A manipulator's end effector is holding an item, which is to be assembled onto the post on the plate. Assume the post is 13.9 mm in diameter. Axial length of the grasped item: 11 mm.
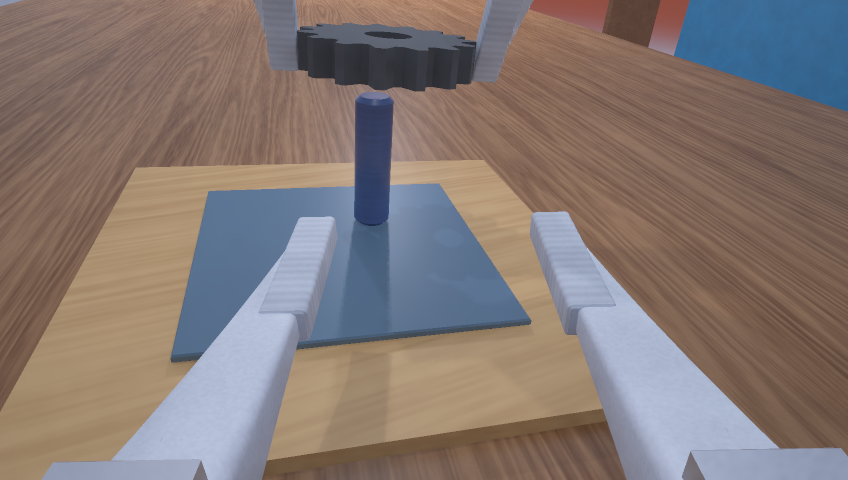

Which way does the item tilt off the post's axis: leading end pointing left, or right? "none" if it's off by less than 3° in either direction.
none
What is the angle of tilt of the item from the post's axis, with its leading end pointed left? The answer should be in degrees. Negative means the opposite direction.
1
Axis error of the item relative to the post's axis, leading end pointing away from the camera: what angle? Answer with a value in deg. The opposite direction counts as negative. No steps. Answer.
-1
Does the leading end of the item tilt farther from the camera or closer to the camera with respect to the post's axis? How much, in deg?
1° closer
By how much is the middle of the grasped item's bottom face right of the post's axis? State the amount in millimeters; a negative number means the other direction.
3.9
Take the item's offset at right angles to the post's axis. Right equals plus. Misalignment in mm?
3.9 mm
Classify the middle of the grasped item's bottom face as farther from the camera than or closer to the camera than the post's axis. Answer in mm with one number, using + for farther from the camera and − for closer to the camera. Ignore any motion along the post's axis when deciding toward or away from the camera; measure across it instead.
-10.8
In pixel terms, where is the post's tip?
(374, 95)
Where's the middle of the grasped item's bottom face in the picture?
(386, 71)
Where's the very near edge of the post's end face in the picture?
(374, 99)
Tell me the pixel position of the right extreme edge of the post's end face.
(389, 96)
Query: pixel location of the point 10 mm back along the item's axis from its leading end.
(388, 39)
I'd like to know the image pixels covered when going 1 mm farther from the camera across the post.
0.7
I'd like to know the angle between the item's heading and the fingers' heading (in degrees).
31
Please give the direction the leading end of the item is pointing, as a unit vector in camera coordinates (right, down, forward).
[-0.08, 0.88, 0.46]
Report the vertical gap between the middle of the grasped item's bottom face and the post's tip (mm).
11.0
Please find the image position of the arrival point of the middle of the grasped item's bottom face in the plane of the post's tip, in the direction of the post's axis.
(385, 104)
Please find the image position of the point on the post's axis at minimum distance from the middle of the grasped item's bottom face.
(375, 64)
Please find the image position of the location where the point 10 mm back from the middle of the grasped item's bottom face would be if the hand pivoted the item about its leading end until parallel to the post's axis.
(387, 39)
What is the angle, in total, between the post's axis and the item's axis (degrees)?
1
